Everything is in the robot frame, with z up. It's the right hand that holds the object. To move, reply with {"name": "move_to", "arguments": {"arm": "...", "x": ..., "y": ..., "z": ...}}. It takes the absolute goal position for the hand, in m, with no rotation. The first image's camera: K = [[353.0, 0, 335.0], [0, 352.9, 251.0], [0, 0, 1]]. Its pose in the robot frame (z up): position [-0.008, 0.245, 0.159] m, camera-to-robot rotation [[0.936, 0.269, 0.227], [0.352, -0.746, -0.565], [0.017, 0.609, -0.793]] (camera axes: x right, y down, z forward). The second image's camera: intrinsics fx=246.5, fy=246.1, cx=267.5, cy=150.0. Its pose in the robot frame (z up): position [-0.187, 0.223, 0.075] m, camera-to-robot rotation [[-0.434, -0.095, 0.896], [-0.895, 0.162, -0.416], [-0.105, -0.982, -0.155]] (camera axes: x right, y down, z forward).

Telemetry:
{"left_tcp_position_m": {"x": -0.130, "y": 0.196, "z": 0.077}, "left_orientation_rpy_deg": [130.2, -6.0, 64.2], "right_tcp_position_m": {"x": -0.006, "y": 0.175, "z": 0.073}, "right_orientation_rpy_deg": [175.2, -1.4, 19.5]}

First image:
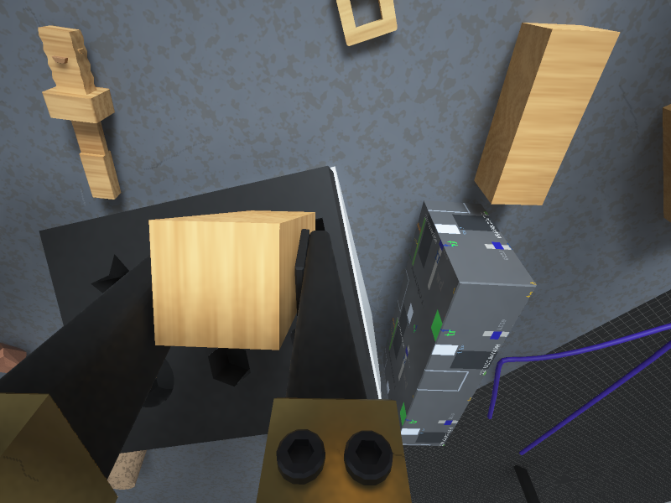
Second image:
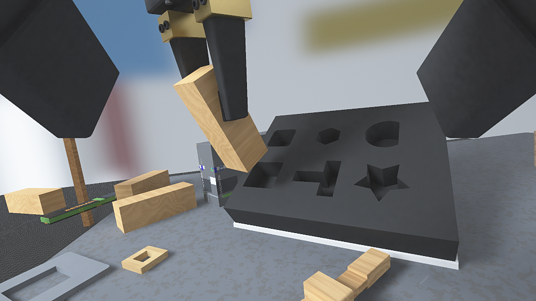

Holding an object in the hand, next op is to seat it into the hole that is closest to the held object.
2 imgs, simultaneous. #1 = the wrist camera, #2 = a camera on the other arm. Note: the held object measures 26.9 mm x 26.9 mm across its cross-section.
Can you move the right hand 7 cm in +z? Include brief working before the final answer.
Now at {"x": -0.006, "y": 0.175, "z": 0.073}
Move by {"x": 0.000, "y": 0.000, "z": 0.070}
x: -0.006 + 0.000 = -0.006
y: 0.175 + 0.000 = 0.175
z: 0.073 + 0.070 = 0.143
Final answer: {"name": "move_to", "arguments": {"arm": "right", "x": -0.006, "y": 0.175, "z": 0.143}}
